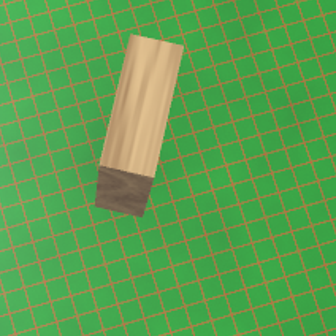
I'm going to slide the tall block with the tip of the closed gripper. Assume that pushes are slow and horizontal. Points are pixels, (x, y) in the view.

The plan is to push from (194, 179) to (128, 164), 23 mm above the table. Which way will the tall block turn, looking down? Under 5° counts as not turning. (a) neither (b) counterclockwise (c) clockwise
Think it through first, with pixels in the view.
In the view, it goes mostly left.
The center of mass is at (136, 130). Projected to the push's height, it's at (134, 141).
The push's line passes below the center of mass.
Pushing left, below the center of mass, turns it clockwise.
Answer: c
